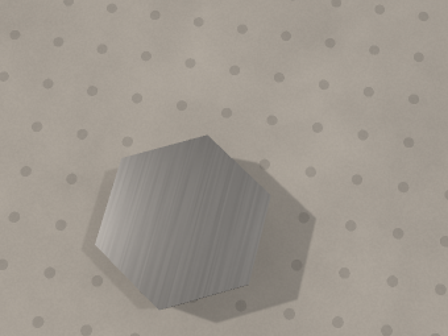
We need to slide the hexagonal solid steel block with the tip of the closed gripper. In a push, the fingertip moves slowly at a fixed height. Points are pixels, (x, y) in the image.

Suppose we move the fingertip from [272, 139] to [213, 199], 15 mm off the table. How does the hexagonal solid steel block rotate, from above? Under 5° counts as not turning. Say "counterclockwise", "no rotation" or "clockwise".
no rotation
